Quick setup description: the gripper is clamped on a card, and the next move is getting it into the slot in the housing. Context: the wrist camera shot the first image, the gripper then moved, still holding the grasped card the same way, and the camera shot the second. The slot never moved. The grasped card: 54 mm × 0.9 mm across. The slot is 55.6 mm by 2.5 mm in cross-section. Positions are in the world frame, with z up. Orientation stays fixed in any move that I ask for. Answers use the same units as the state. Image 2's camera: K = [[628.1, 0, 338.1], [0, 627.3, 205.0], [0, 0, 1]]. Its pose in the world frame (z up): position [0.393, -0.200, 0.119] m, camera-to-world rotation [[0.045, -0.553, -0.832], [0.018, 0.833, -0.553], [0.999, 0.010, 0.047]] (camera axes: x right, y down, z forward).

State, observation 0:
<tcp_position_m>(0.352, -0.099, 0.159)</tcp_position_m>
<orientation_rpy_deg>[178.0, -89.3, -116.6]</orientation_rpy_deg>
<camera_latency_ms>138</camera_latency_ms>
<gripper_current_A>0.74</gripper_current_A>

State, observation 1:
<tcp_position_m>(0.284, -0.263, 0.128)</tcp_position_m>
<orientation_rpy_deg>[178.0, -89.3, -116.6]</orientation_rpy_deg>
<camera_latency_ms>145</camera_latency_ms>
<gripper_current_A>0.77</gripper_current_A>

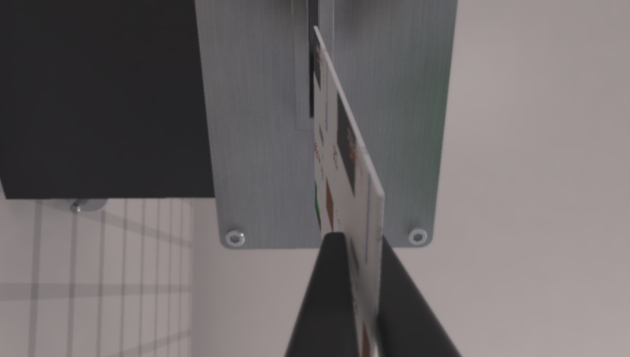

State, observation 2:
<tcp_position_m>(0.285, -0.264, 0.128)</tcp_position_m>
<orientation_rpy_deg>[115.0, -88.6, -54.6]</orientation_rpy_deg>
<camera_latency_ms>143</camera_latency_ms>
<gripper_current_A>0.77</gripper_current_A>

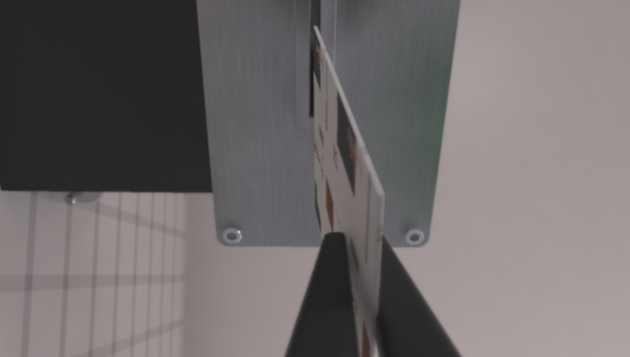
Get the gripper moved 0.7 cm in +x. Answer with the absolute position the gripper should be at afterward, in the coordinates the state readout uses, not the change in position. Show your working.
Now at (0.285, -0.264, 0.128)
Move by (0.007, 0.000, 0.000)
x: 0.285 + 0.007 = 0.292
y: -0.264 + 0.000 = -0.264
z: 0.128 + 0.000 = 0.128
Final answer: (0.292, -0.264, 0.128)
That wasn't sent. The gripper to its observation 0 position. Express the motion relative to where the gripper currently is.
(0.067, 0.165, 0.031)
